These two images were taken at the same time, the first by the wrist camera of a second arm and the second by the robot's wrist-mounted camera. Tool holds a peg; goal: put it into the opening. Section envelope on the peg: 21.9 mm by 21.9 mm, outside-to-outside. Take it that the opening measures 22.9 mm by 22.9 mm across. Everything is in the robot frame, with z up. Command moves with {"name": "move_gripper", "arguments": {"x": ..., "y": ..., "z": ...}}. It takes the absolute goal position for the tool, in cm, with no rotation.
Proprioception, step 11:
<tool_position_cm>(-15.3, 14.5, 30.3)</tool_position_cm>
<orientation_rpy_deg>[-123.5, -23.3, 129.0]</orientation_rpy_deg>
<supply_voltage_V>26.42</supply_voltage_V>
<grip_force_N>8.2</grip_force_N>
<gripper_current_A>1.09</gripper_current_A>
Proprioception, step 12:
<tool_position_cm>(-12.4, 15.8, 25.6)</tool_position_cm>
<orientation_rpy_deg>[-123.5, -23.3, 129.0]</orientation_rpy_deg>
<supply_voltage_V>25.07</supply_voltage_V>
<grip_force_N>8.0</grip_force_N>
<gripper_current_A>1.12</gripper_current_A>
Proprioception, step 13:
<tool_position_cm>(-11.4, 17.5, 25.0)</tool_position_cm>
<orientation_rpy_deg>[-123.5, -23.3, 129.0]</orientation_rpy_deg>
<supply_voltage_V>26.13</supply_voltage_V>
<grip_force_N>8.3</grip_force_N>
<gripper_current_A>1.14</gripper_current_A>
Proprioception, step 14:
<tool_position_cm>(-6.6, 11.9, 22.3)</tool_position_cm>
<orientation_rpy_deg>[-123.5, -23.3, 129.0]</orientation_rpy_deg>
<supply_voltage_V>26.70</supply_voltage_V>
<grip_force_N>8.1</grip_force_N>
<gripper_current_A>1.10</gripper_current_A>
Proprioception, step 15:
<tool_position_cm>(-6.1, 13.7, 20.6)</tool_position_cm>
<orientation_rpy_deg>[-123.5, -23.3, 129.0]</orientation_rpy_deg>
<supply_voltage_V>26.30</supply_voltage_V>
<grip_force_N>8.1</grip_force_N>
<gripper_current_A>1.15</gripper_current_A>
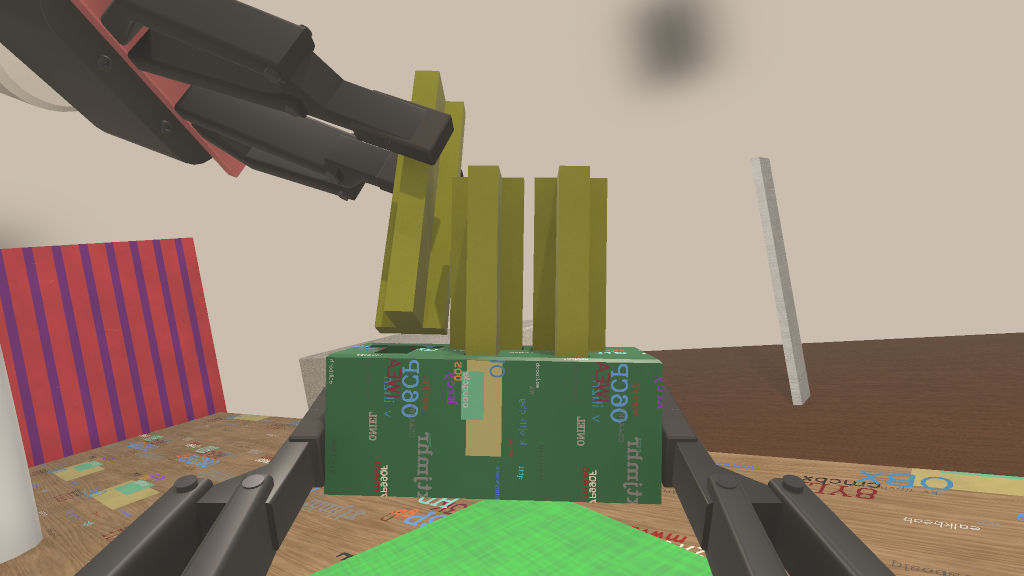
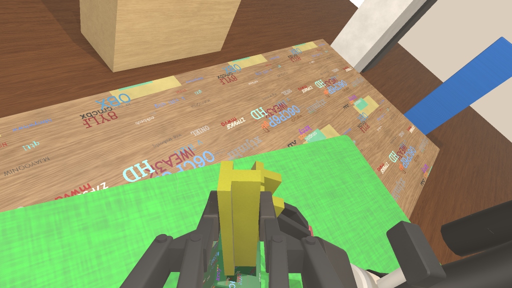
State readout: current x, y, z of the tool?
(-6.1, 13.7, 20.6)
